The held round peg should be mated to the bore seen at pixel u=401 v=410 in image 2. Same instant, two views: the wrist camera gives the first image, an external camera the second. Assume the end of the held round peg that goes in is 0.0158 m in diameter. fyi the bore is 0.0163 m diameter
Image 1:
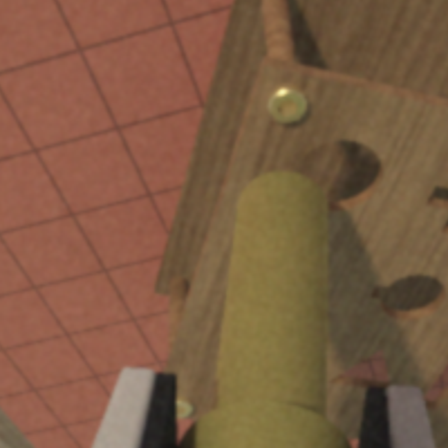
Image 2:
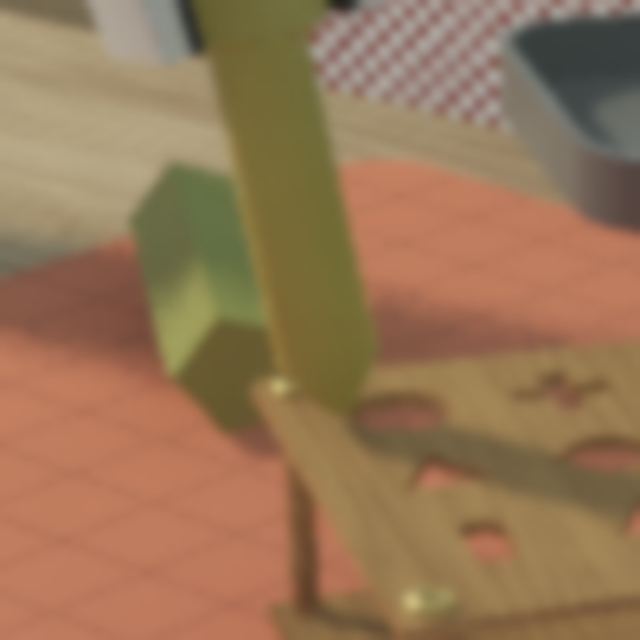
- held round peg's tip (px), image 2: (341, 412)
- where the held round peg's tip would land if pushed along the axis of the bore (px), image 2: (341, 421)

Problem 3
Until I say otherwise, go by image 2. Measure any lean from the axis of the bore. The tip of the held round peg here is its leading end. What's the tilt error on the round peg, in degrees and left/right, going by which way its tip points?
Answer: 9° right

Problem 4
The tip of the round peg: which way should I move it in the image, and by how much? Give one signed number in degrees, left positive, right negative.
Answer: 9°
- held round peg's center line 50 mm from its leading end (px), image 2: (275, 123)

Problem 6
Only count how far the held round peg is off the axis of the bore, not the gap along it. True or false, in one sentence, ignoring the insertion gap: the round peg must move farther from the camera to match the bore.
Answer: True, it must move farther from the camera.
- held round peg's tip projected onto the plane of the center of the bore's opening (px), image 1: (284, 174)
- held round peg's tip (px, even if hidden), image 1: (285, 180)
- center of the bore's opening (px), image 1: (338, 176)
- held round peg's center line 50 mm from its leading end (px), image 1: (271, 374)
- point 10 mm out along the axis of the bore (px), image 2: (398, 354)

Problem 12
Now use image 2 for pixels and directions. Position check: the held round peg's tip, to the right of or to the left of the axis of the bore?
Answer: left

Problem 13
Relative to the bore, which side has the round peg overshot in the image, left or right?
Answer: Left
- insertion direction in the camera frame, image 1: [-0.06, -0.80, 0.60]
